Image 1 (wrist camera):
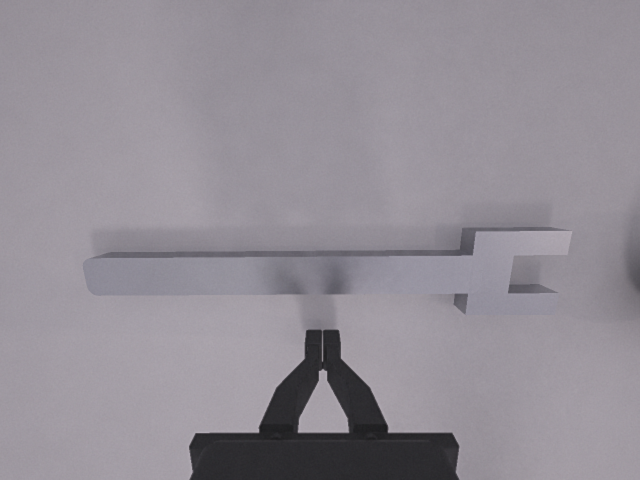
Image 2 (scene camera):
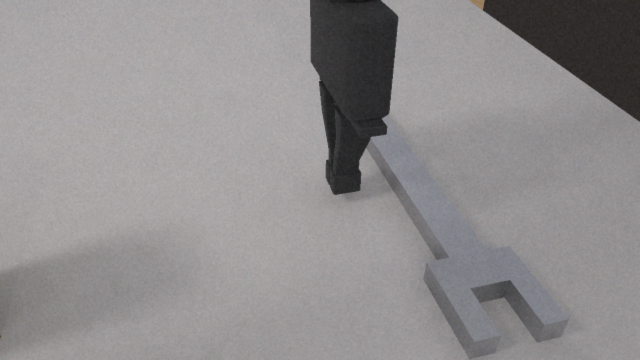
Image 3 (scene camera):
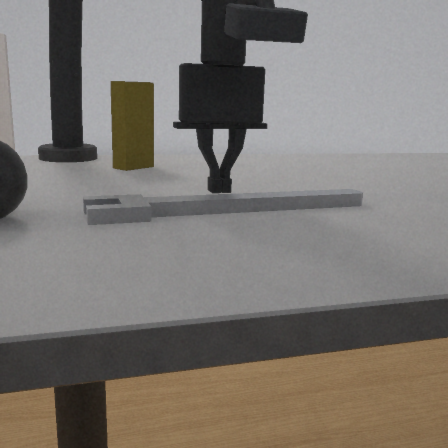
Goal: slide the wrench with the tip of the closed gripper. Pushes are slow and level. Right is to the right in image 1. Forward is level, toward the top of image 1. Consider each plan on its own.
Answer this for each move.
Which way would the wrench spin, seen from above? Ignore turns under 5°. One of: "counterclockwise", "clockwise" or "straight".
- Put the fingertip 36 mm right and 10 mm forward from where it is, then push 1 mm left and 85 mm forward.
counterclockwise
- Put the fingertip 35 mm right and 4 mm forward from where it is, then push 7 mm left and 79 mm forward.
counterclockwise
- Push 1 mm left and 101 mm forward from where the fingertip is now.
clockwise
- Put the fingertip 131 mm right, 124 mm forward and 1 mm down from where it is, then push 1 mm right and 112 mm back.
clockwise
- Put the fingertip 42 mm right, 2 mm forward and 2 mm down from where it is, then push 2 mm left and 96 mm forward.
counterclockwise
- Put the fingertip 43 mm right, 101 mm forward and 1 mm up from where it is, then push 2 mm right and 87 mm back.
clockwise
